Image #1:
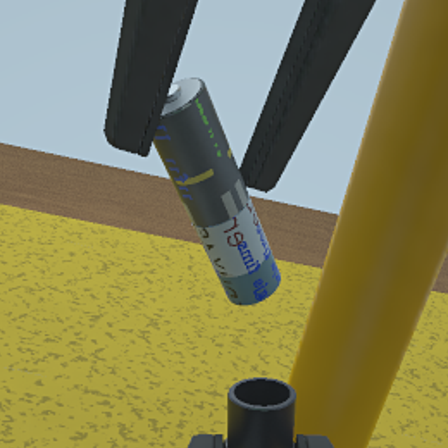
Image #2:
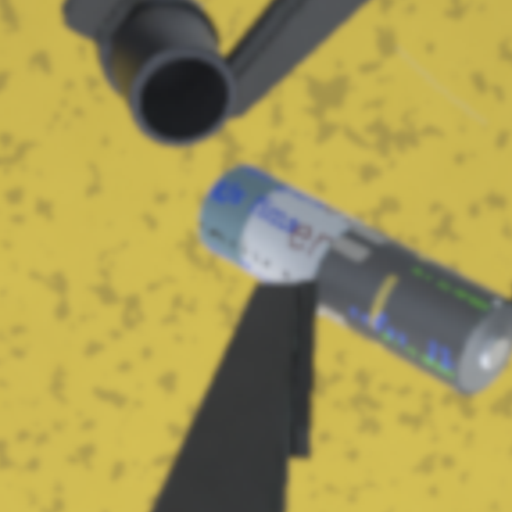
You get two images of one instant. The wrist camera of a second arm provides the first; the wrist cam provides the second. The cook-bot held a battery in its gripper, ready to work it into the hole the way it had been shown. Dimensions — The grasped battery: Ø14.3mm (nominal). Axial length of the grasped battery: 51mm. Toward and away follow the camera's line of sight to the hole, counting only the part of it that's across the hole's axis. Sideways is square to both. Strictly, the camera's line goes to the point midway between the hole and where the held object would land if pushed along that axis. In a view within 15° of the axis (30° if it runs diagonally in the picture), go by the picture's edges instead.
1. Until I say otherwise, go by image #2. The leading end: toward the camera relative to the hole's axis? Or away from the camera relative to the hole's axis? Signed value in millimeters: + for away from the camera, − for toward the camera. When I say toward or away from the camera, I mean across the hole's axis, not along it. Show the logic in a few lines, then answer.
Image #2: leading end at (231, 207), hole at (184, 99)
Image #1: leading end at (254, 286), hole at (262, 392)
Let g be the gap along the axis, d the offset away from image #2's camera, and s the offset to the right in image #2
s ≈ -1.3 mm
In image #2 it looks 17.6 mm out along the axis: 0.5 g + 0.87 d = 17.6
In image #1 it looks 26.3 mm out along the axis: 0.88 g + 0.21 d - 0.42 s = 26.3
Solving: g = 28.3 mm, d = 4.0 mm
Answer: +4.0

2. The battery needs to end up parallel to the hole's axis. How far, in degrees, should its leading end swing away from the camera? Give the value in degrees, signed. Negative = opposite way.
+11

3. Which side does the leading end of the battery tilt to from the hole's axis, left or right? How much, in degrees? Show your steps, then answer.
Leading end at (231, 207)
50 mm back along its center line: (490, 348)
If it were straight, that would be at (335, 410)
The difference has a component of 169.9 px right
At about 7.77 px/mm, that's 169.9 / 7.77 = 21.9 mm
Its rear end leans asin(21.9 / 50) = 26° that way, so its leading end points left
Answer: Left, 26°

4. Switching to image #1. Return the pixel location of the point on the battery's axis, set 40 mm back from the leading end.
(191, 142)

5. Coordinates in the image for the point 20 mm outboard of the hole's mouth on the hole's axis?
(265, 322)

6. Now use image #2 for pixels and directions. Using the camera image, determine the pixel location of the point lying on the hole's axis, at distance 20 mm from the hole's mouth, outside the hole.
(214, 157)

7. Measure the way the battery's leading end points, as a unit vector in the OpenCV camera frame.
[-0.72, -0.42, 0.56]

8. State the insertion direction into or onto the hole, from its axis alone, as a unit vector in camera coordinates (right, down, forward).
[-0.31, -0.57, 0.77]

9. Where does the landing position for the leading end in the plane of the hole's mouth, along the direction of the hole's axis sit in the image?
(187, 122)

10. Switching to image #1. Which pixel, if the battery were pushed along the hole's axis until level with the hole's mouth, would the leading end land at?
(250, 386)

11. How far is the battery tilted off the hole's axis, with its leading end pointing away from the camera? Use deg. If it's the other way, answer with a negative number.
+19

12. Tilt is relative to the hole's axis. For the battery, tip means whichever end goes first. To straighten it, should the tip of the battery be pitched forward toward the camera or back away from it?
The tip should be pitched forward toward the camera.

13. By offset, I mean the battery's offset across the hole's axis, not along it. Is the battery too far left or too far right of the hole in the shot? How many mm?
Left, 3.1 mm

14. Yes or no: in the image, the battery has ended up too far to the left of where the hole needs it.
Yes
